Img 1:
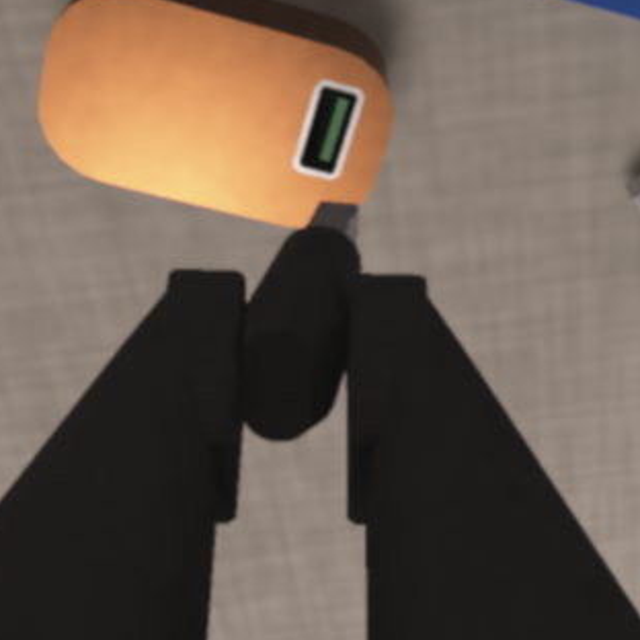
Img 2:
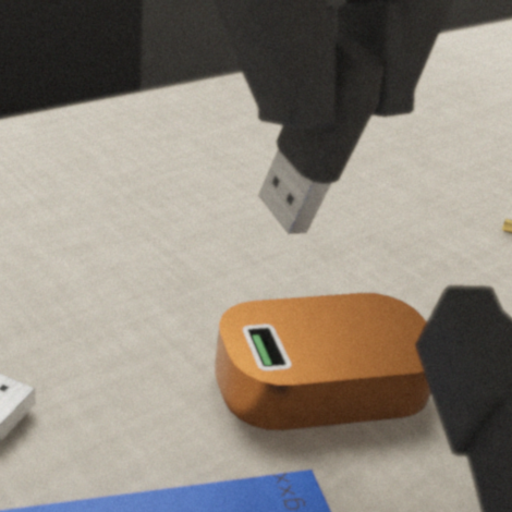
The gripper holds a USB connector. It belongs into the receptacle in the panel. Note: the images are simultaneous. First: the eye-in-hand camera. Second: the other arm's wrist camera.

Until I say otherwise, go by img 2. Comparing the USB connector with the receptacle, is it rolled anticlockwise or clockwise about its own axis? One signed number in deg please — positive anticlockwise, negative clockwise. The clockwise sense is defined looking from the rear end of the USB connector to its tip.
14
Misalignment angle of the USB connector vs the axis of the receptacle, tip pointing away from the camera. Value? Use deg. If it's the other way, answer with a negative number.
2
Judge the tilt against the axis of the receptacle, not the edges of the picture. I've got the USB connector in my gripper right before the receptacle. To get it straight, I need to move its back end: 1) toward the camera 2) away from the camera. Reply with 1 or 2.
2
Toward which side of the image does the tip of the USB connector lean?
Left
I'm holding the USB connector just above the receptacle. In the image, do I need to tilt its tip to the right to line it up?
Yes
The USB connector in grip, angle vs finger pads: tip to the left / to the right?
left
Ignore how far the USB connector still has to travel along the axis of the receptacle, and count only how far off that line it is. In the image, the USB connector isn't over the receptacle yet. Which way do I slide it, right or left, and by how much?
Right, 1.0 mm
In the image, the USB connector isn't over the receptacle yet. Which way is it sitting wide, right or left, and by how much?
Left, 1.0 mm
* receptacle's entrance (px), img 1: (327, 130)
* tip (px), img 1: (337, 252)
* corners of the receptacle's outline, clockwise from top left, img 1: (322, 84), (359, 94), (333, 175), (297, 166)
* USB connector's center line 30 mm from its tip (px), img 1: (284, 370)
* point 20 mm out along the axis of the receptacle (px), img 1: (329, 197)
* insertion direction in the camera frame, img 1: [-0.05, -0.51, 0.86]
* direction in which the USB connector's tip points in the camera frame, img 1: [0.11, -0.34, 0.93]
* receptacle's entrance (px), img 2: (266, 346)
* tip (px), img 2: (281, 214)
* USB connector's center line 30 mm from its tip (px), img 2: (349, 69)
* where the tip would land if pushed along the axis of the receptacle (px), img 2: (261, 345)
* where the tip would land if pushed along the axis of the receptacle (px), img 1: (333, 135)
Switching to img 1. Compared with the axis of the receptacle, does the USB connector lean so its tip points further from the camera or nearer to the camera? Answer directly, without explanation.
further
